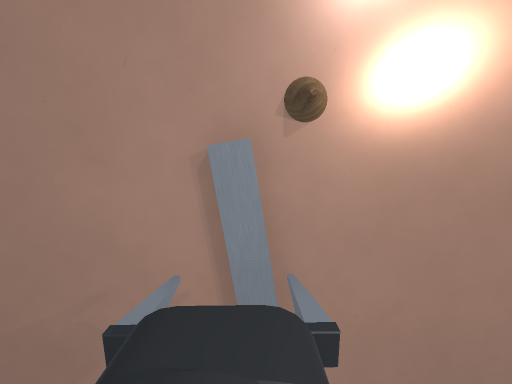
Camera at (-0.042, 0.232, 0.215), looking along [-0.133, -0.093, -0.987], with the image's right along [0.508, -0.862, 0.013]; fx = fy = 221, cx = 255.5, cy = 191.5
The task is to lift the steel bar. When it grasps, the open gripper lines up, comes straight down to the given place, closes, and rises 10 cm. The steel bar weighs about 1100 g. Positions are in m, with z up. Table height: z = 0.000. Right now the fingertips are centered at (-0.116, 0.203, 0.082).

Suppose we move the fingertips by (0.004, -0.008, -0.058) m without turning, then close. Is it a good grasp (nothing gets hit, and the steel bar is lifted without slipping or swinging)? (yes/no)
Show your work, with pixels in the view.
Open fingertips: (211, 243) and (287, 242)
Their height above the table: 0.024 m
Way in: clear.
Between the pads: nothing. They close 0.005 m short of it.
Answer: no
